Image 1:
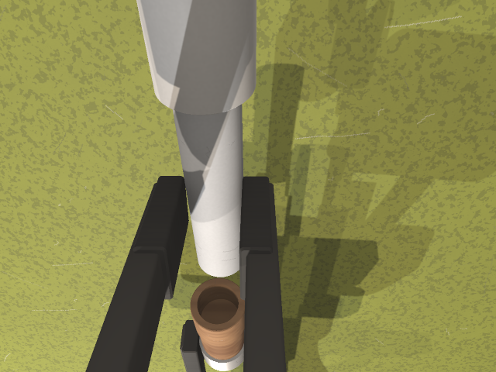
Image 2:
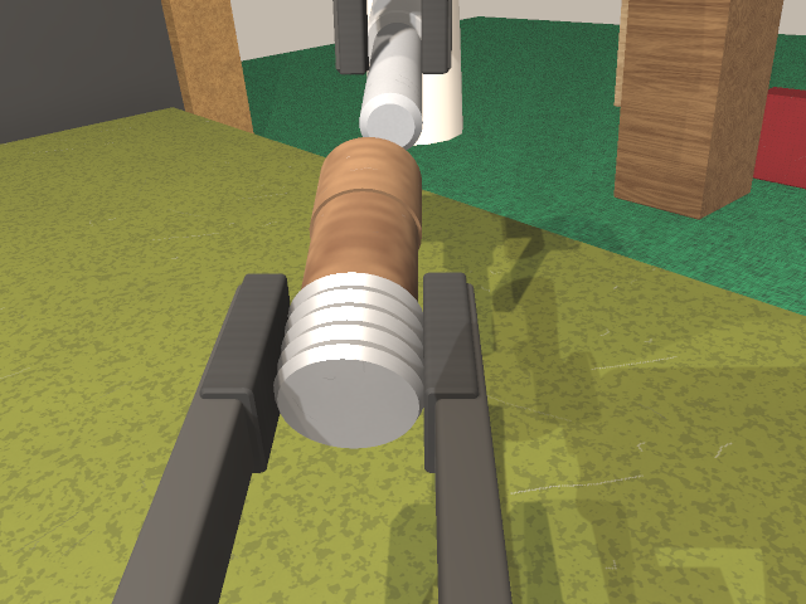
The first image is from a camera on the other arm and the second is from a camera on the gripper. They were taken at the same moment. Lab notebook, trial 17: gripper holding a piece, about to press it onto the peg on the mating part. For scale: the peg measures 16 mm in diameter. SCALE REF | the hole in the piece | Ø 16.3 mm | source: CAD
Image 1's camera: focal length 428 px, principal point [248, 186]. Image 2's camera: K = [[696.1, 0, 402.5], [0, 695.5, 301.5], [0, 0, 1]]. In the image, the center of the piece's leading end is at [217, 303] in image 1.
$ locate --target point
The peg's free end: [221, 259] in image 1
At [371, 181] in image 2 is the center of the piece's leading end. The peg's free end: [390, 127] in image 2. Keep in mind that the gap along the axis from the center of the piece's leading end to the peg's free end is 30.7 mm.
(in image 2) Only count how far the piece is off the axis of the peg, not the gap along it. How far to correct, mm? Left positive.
-3 mm
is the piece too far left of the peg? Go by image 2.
yes
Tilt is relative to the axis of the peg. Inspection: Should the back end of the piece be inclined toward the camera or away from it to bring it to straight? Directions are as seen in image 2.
The back end should be inclined 7° toward the camera.
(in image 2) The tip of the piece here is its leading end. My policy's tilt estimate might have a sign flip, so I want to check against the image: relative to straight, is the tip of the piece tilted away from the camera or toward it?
The tip is tilted toward the camera.
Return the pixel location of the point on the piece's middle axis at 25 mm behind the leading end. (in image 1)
[221, 324]
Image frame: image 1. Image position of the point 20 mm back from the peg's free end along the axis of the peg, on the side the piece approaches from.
[224, 289]
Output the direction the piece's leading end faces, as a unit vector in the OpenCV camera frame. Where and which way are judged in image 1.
[0.00, -0.59, -0.81]
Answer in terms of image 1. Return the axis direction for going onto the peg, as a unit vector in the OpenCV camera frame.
[-0.01, -0.68, -0.73]
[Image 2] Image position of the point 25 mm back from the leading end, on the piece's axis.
[363, 255]
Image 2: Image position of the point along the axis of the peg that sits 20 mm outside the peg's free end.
[387, 161]
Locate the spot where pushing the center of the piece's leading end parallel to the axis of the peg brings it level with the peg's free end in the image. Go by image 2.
[377, 126]
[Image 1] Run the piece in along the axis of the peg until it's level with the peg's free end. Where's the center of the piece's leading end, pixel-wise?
[212, 260]
